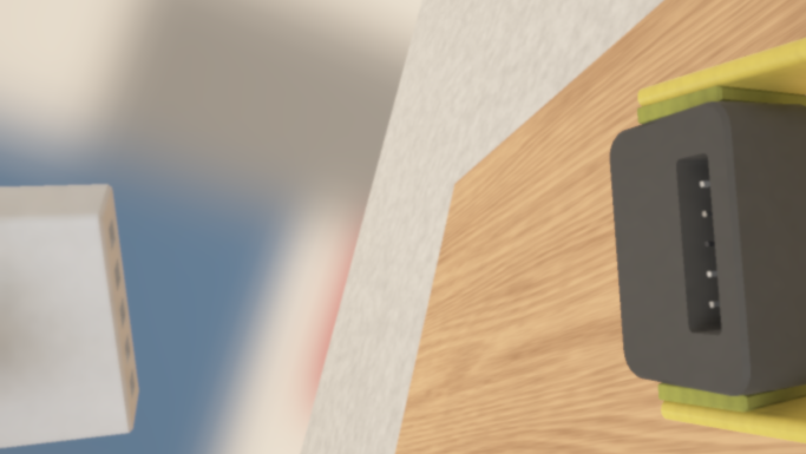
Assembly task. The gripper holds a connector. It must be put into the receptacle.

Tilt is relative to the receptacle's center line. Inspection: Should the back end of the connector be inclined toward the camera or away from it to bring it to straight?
The back end should be inclined 6° toward the camera.
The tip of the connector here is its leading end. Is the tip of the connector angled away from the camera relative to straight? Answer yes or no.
no
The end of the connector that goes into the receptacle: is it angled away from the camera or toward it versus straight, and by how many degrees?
Toward the camera, 6°
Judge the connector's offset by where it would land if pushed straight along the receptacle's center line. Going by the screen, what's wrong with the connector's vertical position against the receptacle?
It's low
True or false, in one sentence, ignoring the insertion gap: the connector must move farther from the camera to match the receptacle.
True, it must move farther from the camera.
